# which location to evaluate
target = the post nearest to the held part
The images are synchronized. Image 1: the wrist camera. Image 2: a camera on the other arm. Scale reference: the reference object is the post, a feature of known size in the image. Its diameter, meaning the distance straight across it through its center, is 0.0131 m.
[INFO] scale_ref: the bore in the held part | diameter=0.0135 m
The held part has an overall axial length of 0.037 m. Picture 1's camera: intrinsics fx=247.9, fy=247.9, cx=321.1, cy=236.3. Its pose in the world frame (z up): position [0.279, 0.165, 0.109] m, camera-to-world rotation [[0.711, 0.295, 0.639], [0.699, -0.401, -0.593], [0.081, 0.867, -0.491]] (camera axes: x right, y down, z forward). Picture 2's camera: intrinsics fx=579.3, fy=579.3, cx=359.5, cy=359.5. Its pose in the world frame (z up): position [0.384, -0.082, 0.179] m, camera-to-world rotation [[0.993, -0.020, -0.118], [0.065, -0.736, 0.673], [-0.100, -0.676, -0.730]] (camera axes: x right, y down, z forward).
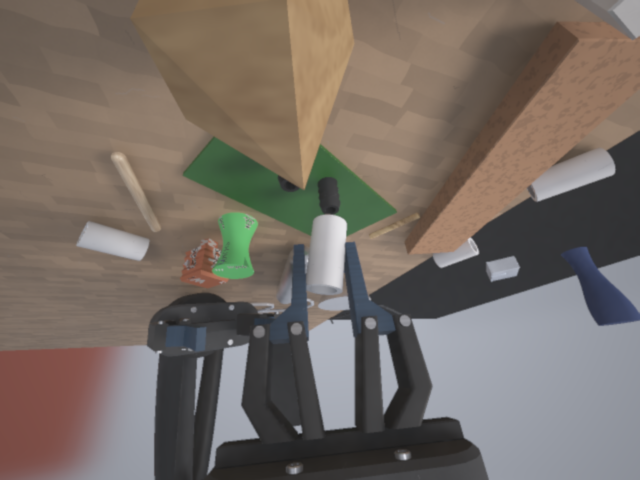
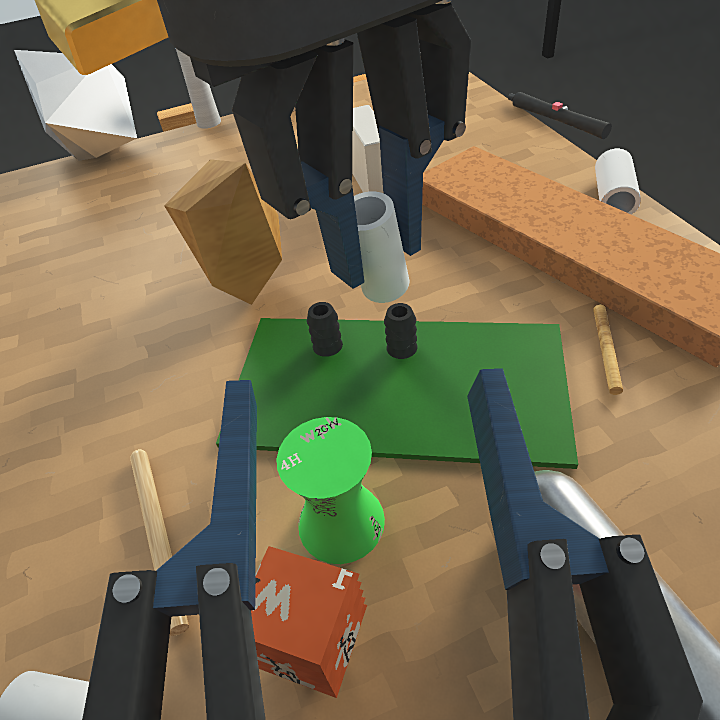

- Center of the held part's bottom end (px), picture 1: (329, 223)
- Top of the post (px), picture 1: (330, 210)
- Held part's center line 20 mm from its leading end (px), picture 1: (326, 256)
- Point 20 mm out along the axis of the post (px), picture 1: (334, 239)
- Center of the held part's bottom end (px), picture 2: (385, 284)
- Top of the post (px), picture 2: (399, 311)
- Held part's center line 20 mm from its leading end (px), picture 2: (375, 247)
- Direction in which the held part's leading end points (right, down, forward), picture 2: [0.21, 0.55, 0.81]
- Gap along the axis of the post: 12.3 mm
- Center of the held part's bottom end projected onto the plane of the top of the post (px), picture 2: (387, 308)
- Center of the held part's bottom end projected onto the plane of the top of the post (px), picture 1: (327, 205)
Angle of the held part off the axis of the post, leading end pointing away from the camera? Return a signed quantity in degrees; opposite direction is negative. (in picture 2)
9
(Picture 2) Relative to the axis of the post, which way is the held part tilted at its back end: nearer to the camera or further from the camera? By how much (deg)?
9° nearer
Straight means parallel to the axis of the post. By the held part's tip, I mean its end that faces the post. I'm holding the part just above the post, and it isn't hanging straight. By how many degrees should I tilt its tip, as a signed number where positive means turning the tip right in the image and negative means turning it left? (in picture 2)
-6°
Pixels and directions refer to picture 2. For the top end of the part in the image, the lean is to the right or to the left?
left
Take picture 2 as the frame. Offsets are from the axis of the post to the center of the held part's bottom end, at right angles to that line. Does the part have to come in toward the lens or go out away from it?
in
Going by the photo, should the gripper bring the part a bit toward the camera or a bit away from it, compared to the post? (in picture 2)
A bit toward the camera, 2.6 mm.
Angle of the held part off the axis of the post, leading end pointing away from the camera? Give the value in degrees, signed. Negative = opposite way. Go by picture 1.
-1
